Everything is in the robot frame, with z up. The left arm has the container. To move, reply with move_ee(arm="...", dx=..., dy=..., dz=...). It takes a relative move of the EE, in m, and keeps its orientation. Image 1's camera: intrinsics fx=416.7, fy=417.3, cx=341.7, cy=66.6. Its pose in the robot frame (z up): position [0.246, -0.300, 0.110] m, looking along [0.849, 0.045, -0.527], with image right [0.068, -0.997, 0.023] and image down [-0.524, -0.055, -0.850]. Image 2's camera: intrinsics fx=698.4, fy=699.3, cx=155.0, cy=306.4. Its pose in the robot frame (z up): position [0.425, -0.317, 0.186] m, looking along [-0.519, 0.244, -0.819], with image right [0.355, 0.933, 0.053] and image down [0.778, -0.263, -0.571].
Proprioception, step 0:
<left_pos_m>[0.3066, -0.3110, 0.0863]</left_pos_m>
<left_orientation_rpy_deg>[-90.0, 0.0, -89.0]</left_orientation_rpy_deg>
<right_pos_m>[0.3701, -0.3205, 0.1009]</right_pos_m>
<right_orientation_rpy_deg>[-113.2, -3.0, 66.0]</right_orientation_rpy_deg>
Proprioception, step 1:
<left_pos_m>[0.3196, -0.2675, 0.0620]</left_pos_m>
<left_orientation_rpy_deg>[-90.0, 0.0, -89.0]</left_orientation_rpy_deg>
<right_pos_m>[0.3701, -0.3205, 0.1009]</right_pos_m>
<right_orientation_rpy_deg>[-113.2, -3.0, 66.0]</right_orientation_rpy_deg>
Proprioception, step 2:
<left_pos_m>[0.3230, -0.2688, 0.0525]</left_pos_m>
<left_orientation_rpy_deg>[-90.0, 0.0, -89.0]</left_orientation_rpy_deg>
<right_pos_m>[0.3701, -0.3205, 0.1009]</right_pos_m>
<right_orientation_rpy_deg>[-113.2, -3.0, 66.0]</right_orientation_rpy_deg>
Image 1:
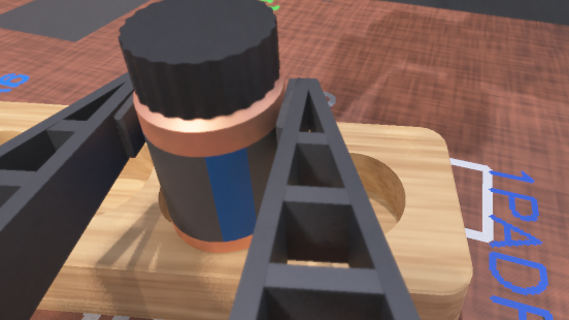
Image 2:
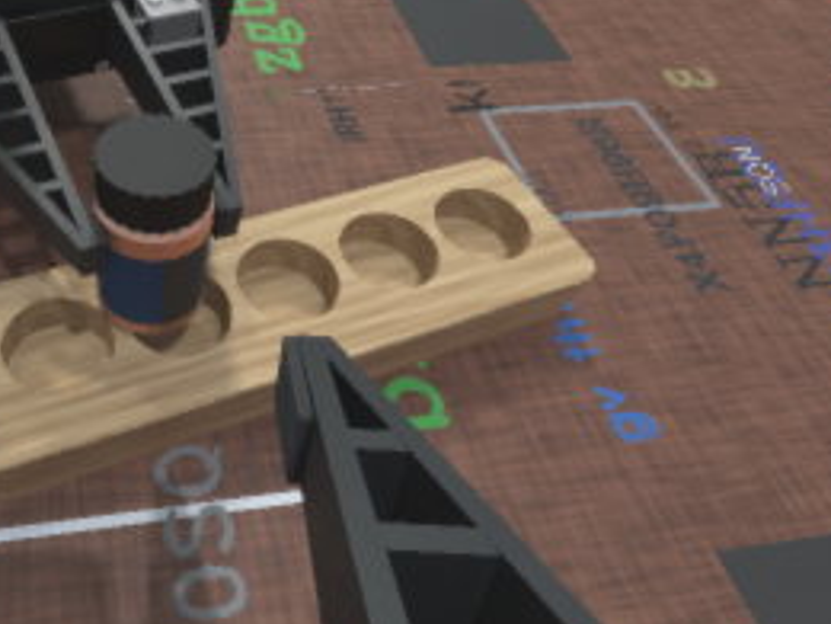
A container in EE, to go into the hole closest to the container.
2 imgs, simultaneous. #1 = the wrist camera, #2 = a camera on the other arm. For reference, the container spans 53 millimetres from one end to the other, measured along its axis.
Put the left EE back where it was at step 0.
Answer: move_ee(arm="left", dx=-0.0164, dy=-0.0422, dz=0.0338)
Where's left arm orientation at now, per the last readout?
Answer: [-90.0, 0.0, -89.0]
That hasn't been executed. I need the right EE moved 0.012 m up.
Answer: move_ee(arm="right", dx=0.0000, dy=0.0000, dz=0.0120)
